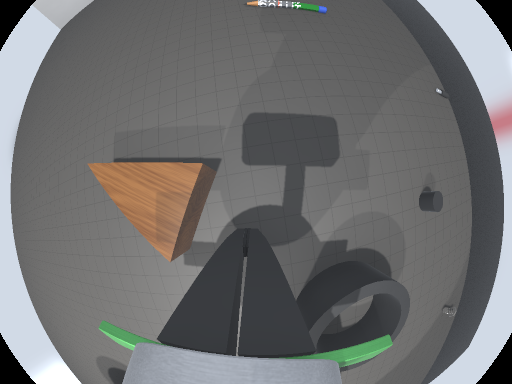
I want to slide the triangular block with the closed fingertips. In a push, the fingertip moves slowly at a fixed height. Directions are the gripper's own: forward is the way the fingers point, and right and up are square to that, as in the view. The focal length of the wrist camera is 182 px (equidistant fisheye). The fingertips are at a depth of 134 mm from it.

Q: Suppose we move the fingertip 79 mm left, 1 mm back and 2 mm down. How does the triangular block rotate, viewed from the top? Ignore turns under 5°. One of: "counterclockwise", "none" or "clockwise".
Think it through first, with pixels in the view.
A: The push goes from (247, 233) to (155, 231).
In the view, it goes mostly left.
The center of mass is at (153, 194). Projected to the push's height, it's at (158, 194).
The push's line passes below the center of mass.
Pushing left, below the center of mass, turns it clockwise.
Answer: clockwise

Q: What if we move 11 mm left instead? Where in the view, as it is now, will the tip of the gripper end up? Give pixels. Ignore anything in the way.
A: (233, 233)

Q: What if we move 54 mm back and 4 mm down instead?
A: (242, 299)

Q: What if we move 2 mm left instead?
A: (245, 233)
